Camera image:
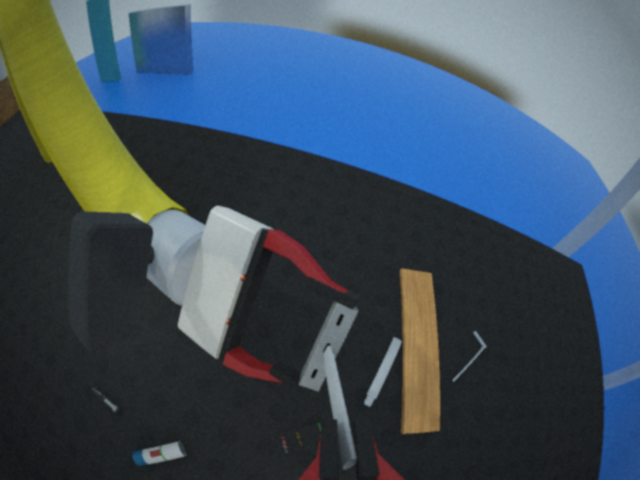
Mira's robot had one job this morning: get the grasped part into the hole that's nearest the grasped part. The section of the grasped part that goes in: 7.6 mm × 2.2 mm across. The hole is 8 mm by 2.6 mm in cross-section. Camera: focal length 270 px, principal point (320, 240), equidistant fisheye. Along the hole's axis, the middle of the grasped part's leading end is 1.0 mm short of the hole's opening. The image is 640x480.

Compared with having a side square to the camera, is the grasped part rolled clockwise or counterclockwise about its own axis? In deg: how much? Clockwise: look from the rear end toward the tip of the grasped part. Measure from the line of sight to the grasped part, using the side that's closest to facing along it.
clockwise, 31.3°
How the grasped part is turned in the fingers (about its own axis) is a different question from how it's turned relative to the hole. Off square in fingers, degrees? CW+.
+24.9°
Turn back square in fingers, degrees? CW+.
-24.9°
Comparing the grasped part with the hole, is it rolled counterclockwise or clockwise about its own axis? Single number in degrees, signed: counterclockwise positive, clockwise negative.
0.1
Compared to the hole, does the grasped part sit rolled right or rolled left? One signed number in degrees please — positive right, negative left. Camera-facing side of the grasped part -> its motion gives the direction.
-0.1
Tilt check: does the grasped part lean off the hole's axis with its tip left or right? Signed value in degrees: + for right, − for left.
-7.4
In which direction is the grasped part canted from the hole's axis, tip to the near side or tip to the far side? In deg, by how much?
near side, 11.2°
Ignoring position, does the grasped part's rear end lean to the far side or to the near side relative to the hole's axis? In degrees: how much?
far side, 11.2°
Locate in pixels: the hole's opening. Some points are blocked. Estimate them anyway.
(326, 348)
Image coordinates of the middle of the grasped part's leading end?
(327, 350)
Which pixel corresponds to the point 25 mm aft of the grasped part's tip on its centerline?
(332, 379)
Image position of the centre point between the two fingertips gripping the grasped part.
(345, 429)
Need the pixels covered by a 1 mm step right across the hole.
1.7
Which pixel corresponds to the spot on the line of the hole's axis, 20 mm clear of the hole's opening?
(326, 365)
